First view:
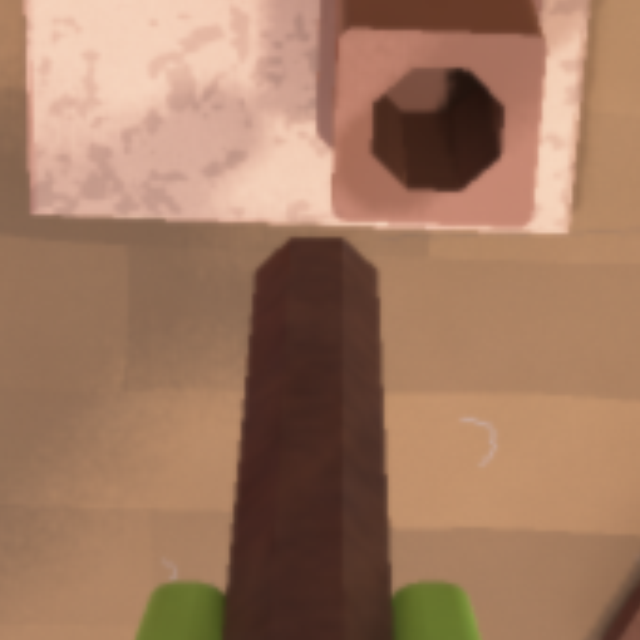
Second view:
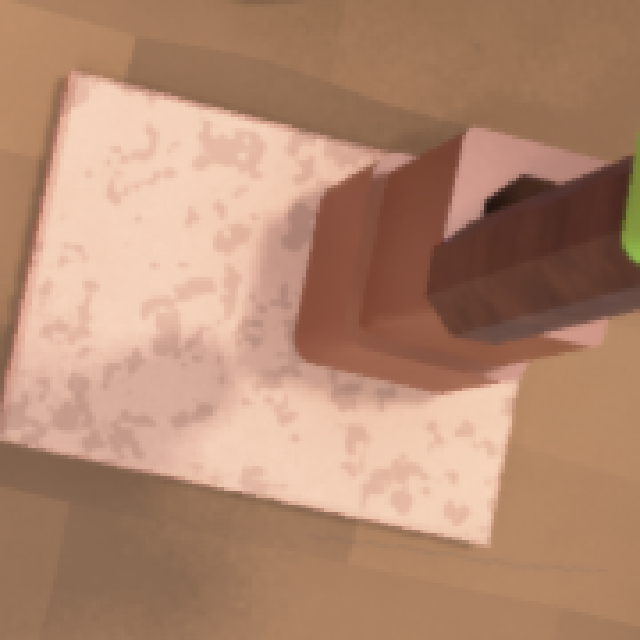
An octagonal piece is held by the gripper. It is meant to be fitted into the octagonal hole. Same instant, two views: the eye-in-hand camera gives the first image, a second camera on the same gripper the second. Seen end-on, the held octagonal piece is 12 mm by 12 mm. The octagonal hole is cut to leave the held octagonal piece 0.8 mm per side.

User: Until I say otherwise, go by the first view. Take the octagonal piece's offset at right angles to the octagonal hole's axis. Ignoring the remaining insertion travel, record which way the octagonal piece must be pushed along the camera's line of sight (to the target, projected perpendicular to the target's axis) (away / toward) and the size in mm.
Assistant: Toward, 9.5 mm

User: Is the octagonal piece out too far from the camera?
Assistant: Yes

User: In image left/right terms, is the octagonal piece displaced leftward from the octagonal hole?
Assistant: Yes

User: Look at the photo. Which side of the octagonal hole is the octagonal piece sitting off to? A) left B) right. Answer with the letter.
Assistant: A

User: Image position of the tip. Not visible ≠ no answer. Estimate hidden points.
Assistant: x=316, y=293

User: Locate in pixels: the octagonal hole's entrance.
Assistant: x=437, y=130

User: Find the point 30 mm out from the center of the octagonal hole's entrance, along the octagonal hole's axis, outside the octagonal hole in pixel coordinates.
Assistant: x=452, y=245

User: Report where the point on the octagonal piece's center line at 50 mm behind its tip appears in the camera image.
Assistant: x=310, y=570

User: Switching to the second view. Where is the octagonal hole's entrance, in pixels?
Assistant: x=534, y=237

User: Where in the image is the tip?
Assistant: x=482, y=283

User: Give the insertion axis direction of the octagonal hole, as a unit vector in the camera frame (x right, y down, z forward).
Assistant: [-0.22, 0.00, 0.98]

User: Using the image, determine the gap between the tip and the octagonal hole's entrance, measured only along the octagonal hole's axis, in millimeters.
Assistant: 18.5 mm

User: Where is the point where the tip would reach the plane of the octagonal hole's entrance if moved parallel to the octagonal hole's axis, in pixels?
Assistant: x=419, y=304

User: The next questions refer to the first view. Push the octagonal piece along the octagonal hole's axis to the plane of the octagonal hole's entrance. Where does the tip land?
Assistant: x=318, y=219

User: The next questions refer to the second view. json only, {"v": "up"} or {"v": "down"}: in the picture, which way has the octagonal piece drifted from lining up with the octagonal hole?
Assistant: {"v": "down"}

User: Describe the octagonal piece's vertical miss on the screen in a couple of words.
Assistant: Too far down
